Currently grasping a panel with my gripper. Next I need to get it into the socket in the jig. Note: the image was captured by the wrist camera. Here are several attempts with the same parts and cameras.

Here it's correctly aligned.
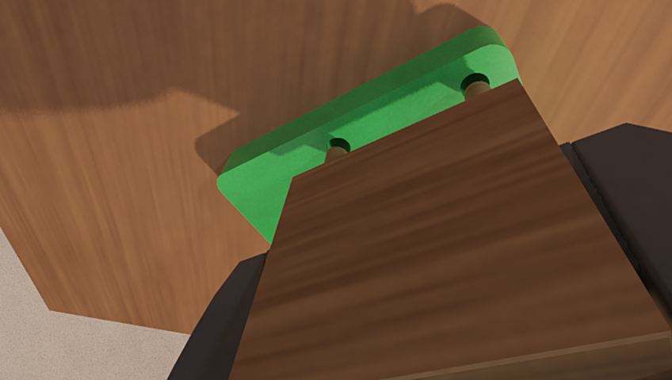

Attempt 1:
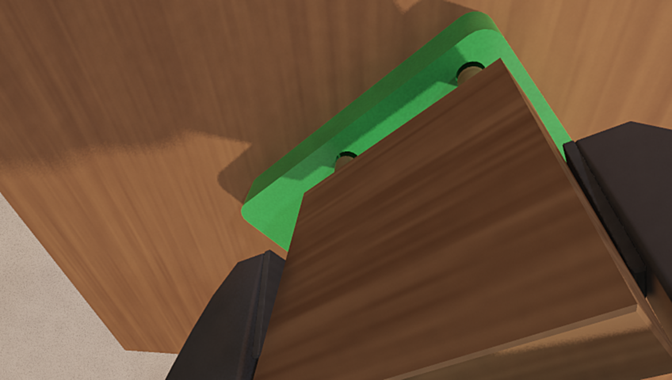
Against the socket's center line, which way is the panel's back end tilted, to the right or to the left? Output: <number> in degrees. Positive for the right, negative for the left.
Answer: 0
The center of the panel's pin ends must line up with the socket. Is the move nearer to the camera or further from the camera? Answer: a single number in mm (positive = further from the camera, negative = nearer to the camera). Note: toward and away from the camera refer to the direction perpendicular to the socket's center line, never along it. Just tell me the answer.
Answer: -0.2
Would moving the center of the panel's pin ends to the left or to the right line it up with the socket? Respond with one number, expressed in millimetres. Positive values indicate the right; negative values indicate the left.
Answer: 0.2
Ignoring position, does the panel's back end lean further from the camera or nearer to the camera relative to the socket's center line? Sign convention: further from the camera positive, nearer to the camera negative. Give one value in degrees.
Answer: 0
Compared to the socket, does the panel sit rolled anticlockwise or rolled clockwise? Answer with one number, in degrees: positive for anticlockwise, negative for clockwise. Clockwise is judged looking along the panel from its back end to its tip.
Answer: 0
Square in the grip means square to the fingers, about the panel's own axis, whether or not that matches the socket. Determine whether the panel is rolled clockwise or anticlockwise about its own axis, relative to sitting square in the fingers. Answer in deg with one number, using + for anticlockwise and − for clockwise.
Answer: 12
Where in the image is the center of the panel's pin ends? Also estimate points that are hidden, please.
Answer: [402, 125]
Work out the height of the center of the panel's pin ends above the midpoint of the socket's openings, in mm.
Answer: 1.3

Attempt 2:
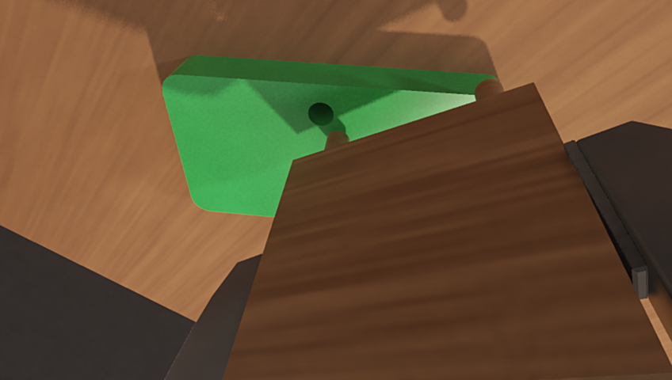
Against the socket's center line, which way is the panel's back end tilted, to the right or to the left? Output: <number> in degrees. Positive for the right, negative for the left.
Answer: -2
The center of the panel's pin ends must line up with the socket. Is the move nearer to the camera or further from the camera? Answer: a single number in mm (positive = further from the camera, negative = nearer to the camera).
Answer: 2.4
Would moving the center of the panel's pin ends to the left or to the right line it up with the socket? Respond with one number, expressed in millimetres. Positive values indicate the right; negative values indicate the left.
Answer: -3.5
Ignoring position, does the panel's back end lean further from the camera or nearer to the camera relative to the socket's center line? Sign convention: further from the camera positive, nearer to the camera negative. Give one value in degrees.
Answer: 4
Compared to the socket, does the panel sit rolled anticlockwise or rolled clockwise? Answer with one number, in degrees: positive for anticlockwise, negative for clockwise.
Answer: 27
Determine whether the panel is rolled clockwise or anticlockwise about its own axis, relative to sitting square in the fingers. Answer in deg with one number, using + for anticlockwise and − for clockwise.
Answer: -5
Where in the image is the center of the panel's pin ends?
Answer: [407, 116]
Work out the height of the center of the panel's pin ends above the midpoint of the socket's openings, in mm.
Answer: 2.9

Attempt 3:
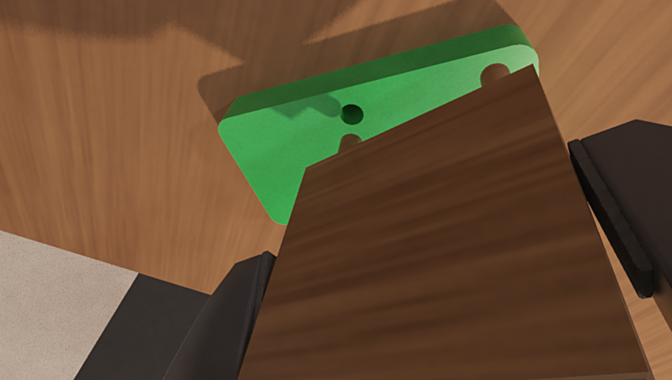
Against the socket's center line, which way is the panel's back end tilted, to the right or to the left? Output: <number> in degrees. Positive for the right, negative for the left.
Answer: -2
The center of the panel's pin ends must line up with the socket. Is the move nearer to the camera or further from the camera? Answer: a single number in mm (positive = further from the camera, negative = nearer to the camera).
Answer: 2.5
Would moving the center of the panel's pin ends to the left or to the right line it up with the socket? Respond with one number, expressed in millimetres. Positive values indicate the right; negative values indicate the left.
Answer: 1.2
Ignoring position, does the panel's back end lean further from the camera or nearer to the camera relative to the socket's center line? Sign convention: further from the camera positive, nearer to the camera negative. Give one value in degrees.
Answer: 3
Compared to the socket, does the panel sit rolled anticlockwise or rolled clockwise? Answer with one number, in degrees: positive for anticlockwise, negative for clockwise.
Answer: 17
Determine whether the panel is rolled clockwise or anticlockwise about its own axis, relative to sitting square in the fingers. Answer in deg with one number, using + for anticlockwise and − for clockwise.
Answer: 4
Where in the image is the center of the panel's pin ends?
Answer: [415, 111]
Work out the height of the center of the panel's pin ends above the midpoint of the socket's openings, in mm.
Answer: 11.0
